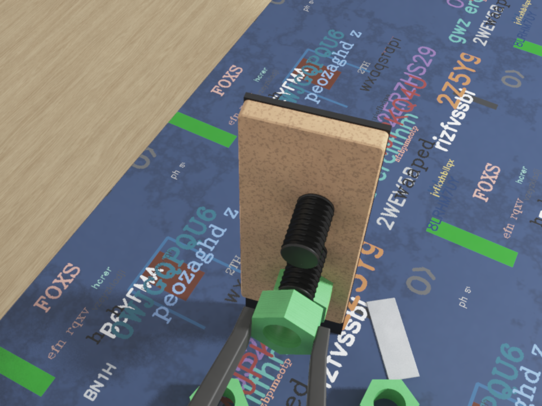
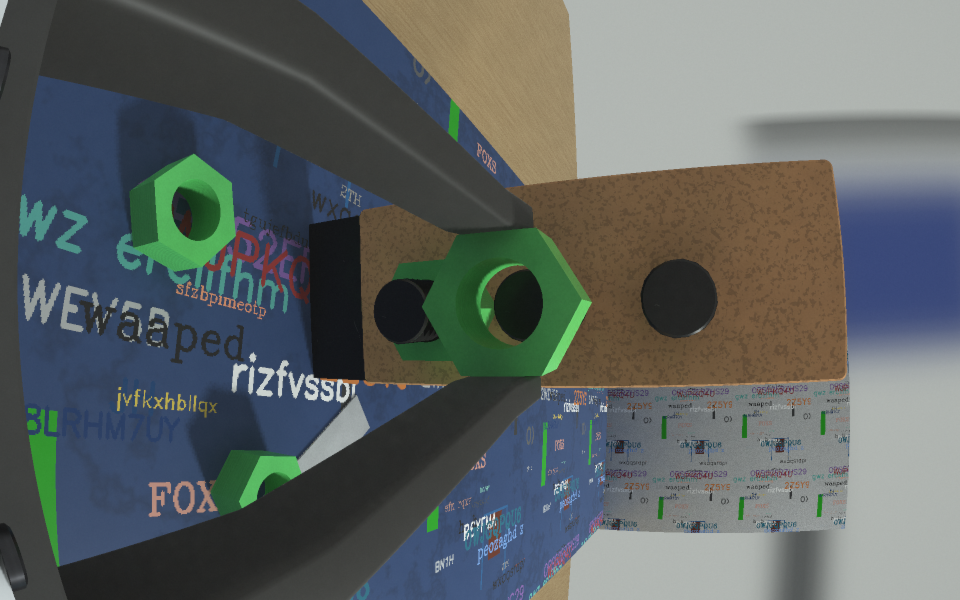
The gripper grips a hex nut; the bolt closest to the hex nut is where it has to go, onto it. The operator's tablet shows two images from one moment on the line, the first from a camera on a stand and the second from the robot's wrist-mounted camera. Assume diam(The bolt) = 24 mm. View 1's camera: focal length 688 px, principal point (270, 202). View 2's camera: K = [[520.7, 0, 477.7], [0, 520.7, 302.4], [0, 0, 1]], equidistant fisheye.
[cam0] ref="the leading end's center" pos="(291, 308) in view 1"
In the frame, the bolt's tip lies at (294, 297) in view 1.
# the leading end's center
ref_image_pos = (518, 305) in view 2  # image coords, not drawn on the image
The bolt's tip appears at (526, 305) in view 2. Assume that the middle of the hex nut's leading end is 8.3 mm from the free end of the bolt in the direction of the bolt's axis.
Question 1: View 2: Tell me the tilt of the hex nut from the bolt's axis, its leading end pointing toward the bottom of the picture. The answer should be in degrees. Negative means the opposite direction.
1

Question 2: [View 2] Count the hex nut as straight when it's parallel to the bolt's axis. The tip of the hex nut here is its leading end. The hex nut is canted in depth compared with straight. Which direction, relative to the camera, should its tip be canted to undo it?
Toward the camera

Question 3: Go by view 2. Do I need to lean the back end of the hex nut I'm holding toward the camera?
No.

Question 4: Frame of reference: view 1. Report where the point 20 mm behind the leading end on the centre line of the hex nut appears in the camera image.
(282, 336)

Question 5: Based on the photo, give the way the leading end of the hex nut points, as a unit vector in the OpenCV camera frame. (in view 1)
[0.30, -0.72, 0.63]

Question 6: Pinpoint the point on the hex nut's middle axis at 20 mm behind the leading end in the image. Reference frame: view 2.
(498, 303)

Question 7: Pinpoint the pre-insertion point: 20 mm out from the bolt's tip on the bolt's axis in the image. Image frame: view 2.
(504, 305)

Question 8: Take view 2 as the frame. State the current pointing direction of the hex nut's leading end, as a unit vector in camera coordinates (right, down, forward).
[0.34, 0.03, 0.94]

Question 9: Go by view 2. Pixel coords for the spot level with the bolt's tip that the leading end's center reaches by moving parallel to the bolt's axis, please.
(527, 305)

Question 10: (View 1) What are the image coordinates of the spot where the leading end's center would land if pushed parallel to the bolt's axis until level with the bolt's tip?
(294, 297)
